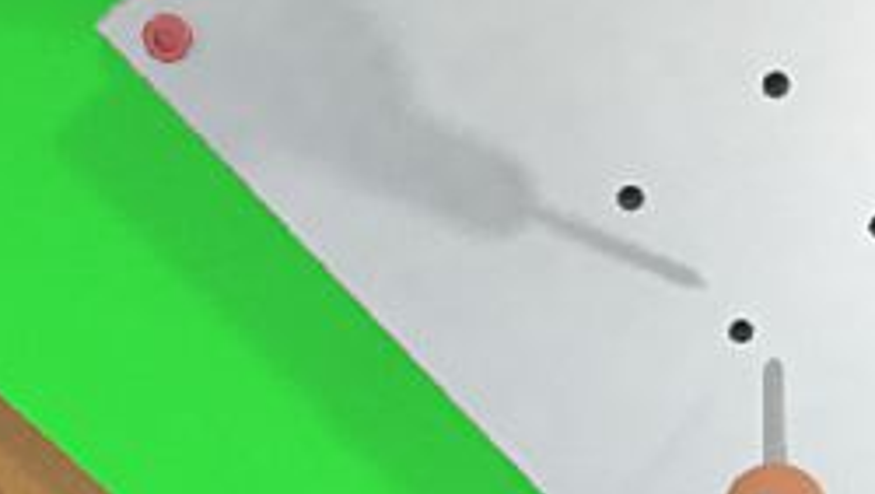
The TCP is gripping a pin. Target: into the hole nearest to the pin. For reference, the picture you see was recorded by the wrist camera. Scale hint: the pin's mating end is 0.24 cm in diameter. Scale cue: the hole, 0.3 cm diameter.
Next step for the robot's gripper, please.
Swing the pin's rear end 5.7° to the right and 2.6° away from the viewer, pivoting on its tip. Move the pin 3.0 mm to the left and 1.7 mm away from the viewer. Then slide it straight in.
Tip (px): x=774, y=357
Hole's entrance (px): x=741, y=332
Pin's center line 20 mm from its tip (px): x=774, y=428
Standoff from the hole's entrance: 13.7 mm
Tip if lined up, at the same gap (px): x=752, y=376
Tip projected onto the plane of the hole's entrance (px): x=761, y=313
